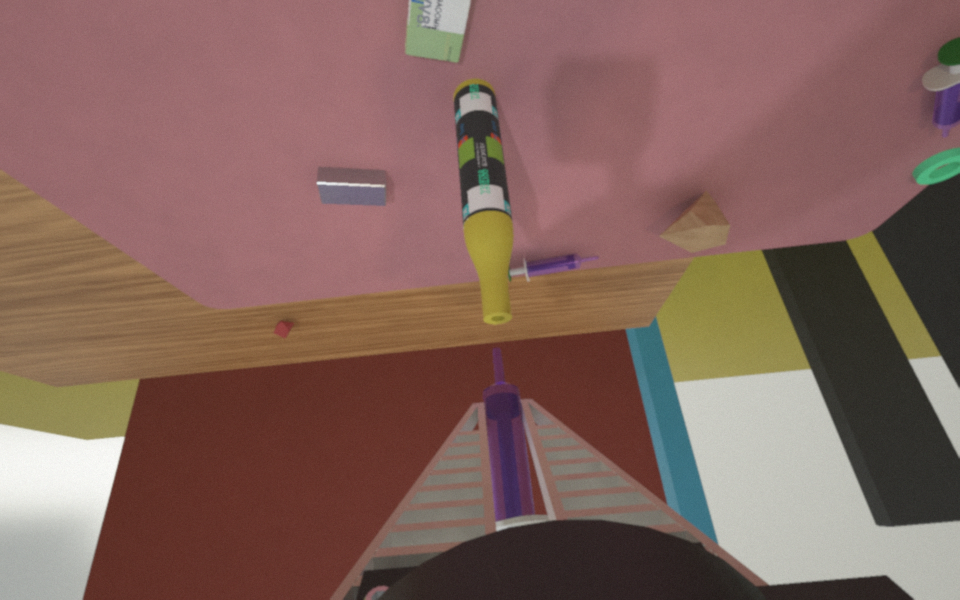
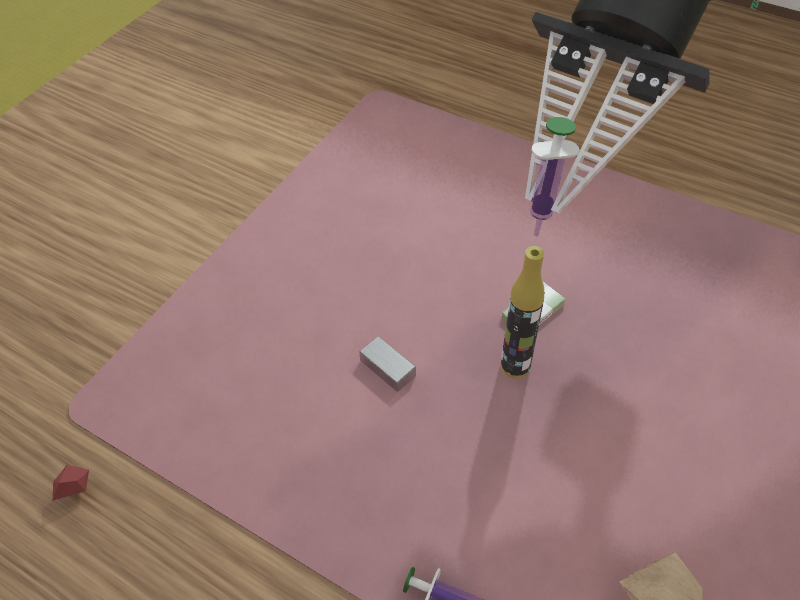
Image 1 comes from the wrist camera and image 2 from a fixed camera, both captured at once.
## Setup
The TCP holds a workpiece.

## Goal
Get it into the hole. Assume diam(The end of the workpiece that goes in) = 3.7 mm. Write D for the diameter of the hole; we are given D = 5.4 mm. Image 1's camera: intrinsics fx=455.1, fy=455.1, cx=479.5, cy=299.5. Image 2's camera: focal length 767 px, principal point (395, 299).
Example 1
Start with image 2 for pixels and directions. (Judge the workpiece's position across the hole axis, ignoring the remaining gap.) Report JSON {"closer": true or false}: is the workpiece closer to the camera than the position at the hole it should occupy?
{"closer": false}
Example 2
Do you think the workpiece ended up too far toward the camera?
No
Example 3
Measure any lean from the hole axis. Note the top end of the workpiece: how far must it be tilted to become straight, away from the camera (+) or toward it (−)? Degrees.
-7°
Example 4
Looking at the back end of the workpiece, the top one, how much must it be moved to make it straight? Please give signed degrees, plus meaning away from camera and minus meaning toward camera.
-7°
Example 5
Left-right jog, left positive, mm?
-1 mm
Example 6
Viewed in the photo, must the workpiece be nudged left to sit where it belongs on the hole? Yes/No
No
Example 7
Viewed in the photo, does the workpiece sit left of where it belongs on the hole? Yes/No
Yes
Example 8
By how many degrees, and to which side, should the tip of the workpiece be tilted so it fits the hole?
2° to the right
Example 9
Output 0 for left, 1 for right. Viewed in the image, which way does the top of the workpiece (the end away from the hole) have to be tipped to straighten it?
0
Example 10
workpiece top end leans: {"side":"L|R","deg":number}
{"side":"R","deg":2}
